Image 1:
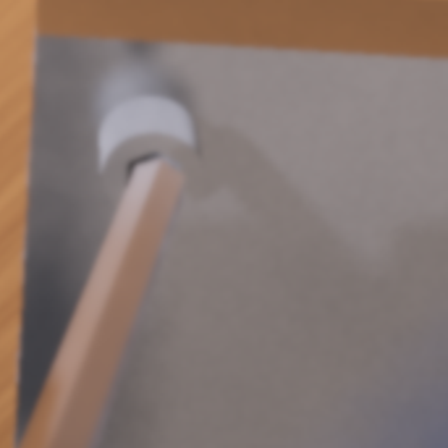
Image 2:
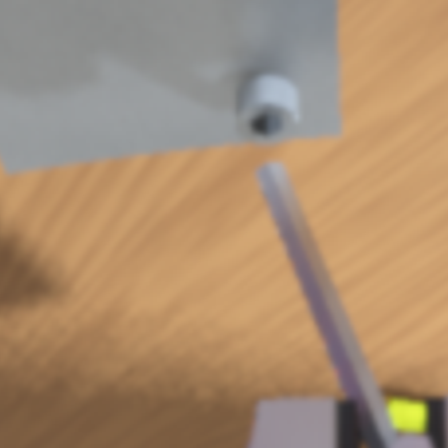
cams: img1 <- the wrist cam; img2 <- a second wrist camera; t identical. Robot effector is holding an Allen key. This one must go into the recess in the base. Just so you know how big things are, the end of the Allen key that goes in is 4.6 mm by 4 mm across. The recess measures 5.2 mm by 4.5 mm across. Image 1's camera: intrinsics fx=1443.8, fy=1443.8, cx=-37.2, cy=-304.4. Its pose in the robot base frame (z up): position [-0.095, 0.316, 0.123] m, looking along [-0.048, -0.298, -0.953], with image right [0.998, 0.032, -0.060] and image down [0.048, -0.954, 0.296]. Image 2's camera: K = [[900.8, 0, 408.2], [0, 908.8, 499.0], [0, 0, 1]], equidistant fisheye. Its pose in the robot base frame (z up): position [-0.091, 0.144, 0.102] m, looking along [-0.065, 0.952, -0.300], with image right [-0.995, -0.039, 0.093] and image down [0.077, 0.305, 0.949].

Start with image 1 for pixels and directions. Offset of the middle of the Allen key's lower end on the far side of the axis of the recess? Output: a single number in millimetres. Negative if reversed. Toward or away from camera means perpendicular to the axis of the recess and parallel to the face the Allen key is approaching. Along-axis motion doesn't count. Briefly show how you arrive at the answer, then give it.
Image 1: tip at (160, 180), recess at (153, 176)
Image 2: tip at (269, 170), recess at (266, 125)
Let g be the gap along the axis, d the offset away from image 1's camera, and s the offset to the right in image 1
s ≈ 0.6 mm
In image 1 it looks 0.4 mm out along the axis: 0.58 g + 0.81 d = 0.4
In image 2 it looks 6.4 mm out along the axis: 0.75 g - 0.64 d + 0.16 s = 6.4
Solving: g = 5.5 mm, d = -3.4 mm
=> -3.4

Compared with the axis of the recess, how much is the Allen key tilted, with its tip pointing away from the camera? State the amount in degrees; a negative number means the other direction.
3

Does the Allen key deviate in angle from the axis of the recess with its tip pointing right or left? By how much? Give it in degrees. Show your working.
Tip at (160, 180)
20 mm back along its center line: (97, 348)
If it were straight, that would be at (181, 361)
The difference has a component of 82.7 px left
At about 14.66 px/mm, that's 82.7 / 14.66 = 5.6 mm
Its tail end leans asin(5.6 / 20) = 16° that way, so its tip points right
=> Right, 16°

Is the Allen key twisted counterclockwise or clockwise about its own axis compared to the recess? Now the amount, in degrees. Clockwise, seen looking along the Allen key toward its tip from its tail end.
Counterclockwise, 2°
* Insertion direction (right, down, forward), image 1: [0.06, -0.30, 0.95]
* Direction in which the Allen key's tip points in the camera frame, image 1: [0.34, -0.27, 0.90]
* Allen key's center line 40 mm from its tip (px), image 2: (371, 417)
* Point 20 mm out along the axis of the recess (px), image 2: (268, 242)
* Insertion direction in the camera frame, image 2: [-0.09, -0.95, 0.30]
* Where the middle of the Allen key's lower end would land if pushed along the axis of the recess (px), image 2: (268, 141)
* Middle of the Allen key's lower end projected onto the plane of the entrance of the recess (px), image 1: (156, 141)
